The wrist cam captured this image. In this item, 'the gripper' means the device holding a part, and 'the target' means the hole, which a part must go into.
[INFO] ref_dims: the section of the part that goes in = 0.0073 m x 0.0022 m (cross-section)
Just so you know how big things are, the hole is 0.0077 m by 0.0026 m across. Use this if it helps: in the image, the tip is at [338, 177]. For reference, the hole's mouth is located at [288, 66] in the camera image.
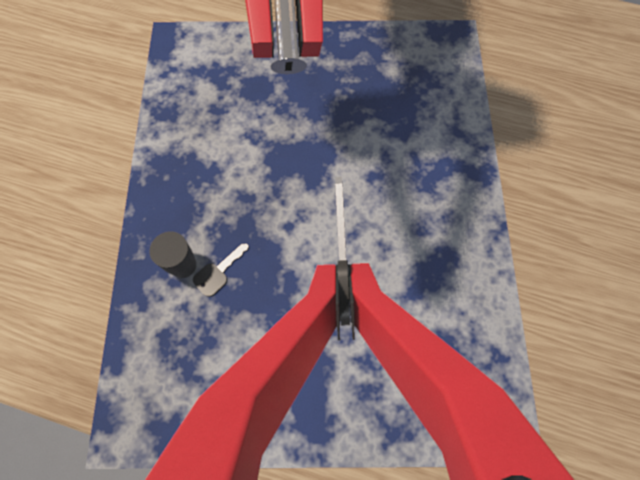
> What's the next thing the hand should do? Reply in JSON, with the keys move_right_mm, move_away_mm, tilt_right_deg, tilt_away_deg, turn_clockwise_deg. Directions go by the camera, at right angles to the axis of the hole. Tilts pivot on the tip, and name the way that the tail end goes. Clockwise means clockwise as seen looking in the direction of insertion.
{"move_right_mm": -14.9, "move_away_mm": -1.4, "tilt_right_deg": 2, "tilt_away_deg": 0, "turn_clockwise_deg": 11}
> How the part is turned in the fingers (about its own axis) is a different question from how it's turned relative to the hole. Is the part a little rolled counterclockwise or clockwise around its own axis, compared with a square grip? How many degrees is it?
2° counterclockwise
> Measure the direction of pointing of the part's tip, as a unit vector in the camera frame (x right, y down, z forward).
[-0.05, -1.00, 0.07]
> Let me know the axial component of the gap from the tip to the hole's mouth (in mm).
41.3
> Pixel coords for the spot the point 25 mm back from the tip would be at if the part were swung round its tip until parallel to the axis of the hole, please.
[344, 247]
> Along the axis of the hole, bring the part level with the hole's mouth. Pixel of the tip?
[330, 64]
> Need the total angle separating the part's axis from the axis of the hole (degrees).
2
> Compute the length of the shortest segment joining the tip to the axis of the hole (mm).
15.0
